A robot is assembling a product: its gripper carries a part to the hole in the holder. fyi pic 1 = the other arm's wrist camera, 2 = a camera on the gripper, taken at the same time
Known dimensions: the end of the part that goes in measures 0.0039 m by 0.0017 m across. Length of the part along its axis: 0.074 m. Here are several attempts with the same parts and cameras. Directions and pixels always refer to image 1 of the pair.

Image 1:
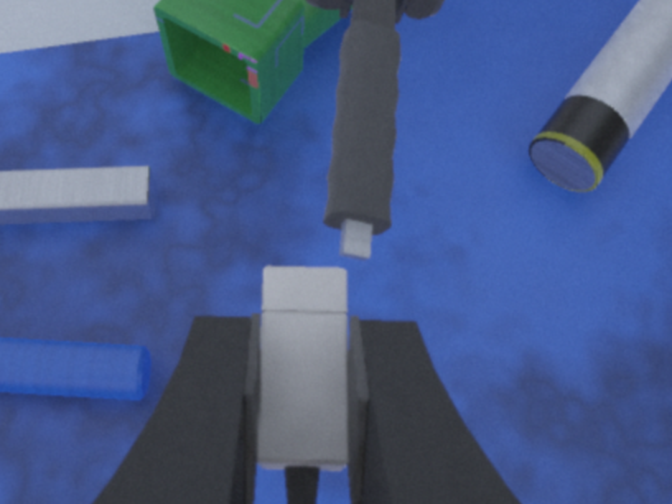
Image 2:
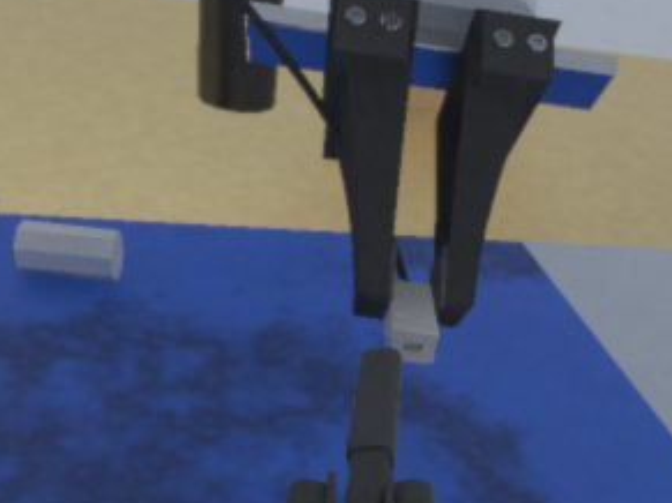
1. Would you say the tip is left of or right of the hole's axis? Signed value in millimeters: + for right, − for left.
6.9
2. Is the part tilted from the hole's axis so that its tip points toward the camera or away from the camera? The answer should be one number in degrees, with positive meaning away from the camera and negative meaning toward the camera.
1
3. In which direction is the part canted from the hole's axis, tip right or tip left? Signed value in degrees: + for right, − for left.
-5
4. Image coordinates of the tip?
(354, 256)
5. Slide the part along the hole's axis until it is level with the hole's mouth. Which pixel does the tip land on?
(354, 277)

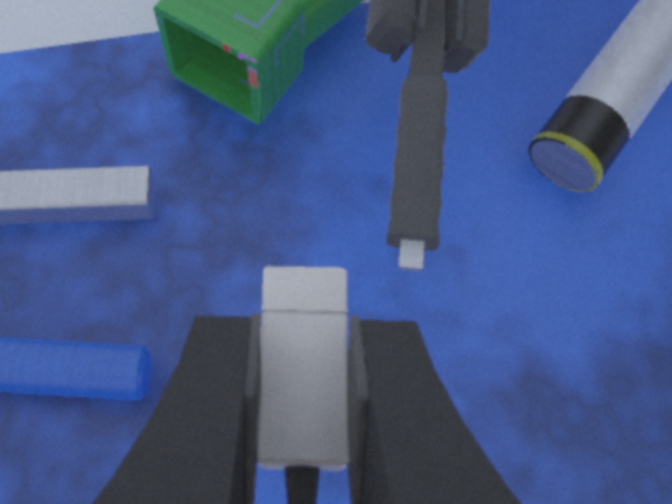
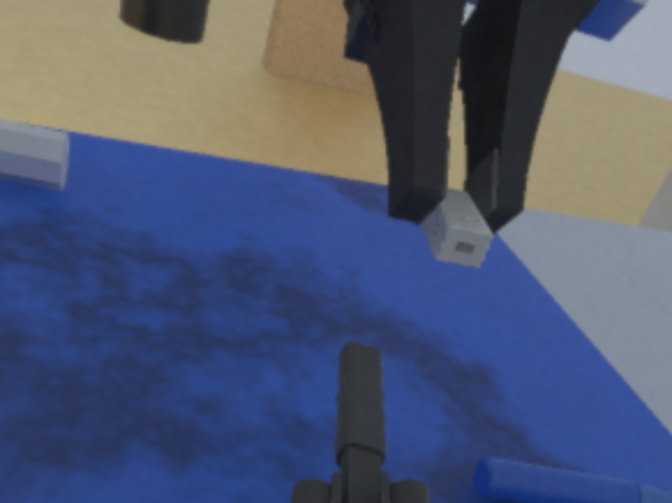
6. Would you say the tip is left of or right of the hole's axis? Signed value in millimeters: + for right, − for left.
16.1
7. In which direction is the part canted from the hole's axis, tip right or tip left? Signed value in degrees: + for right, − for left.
-7
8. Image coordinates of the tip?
(410, 269)
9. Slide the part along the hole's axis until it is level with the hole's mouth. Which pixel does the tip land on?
(413, 324)

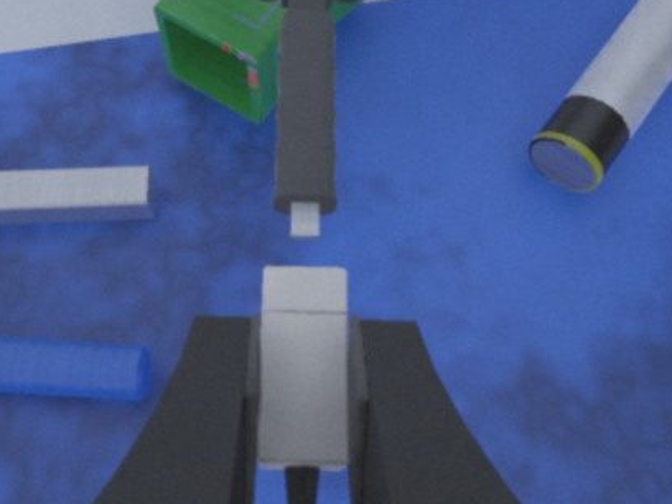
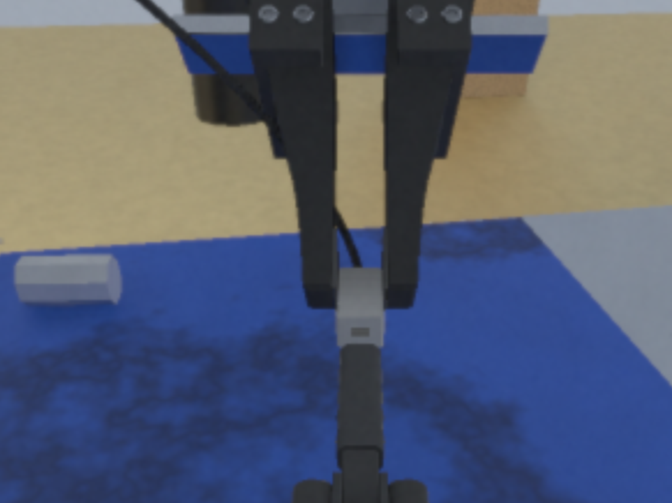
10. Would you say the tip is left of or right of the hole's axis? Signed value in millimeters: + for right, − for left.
0.0
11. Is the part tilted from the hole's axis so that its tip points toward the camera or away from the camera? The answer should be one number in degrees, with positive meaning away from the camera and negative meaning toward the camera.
0
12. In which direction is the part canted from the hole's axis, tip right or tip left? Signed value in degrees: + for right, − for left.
0
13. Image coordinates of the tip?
(304, 237)
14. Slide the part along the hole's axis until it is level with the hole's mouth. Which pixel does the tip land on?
(304, 276)

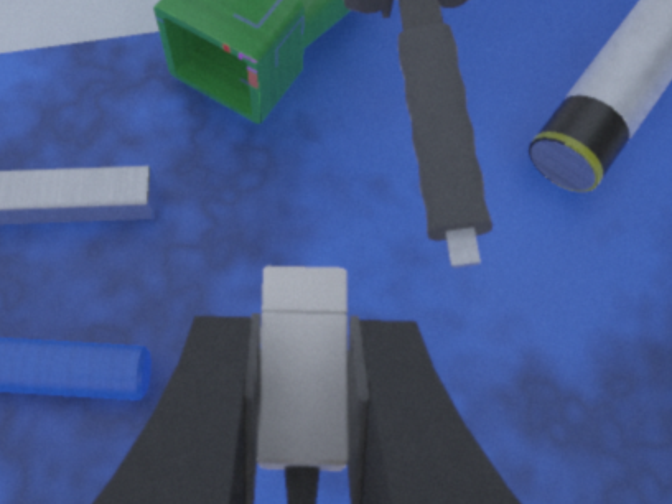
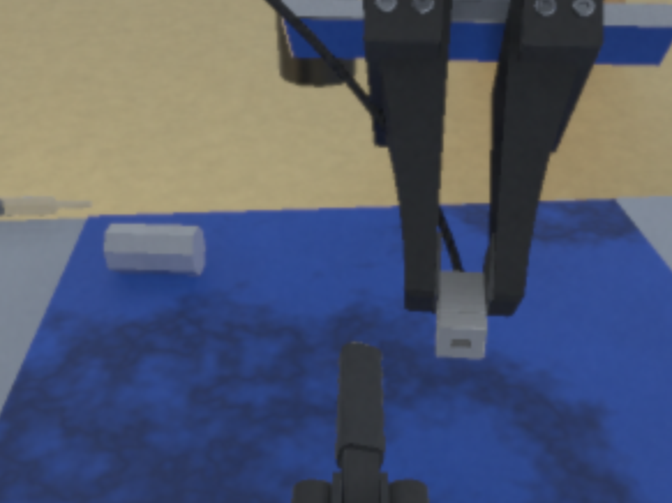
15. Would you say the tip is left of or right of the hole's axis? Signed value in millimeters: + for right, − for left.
22.2
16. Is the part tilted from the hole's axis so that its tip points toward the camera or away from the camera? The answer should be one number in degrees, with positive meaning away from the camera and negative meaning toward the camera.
4
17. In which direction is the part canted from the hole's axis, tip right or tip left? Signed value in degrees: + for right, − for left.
5
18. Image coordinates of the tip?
(465, 265)
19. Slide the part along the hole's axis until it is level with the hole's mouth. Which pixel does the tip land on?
(467, 281)

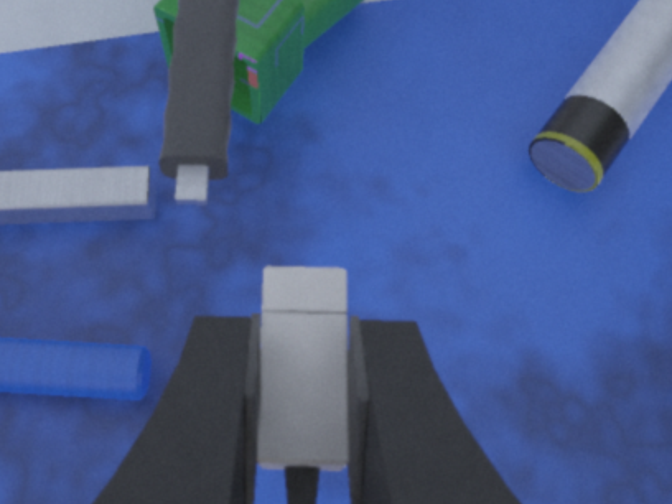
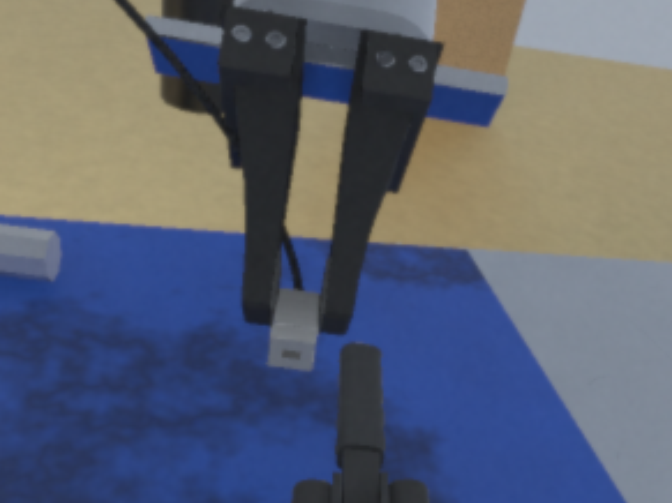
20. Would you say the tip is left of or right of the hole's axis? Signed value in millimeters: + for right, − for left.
-15.6
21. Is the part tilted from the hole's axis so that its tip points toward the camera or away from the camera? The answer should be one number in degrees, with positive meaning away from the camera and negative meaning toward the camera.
0
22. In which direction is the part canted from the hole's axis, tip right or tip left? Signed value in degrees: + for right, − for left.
0
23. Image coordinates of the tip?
(190, 202)
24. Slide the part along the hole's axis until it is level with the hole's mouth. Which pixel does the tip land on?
(186, 250)

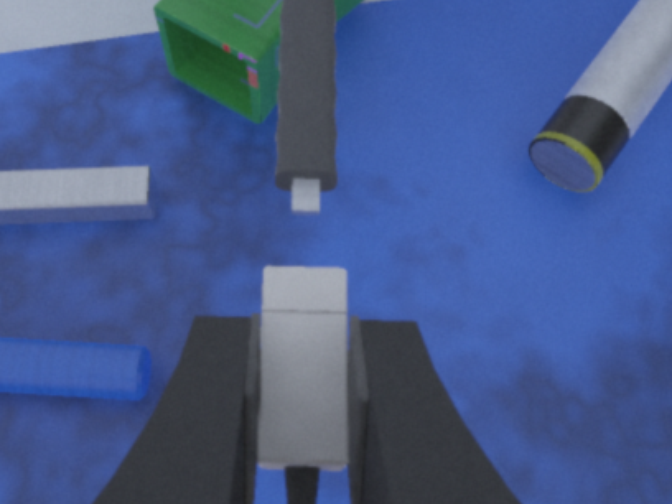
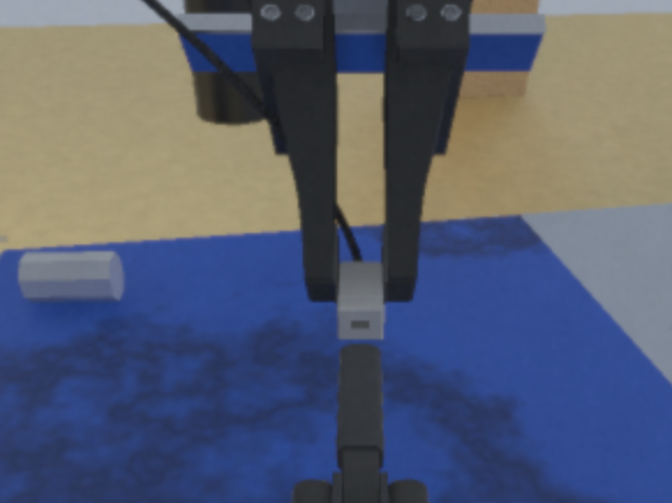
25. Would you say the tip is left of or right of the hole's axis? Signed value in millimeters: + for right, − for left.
0.1
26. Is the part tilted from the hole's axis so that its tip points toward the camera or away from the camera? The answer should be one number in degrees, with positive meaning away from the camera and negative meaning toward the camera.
0
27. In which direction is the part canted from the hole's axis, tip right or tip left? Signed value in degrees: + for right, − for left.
0
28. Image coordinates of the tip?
(305, 212)
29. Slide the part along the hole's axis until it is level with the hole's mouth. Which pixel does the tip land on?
(305, 276)
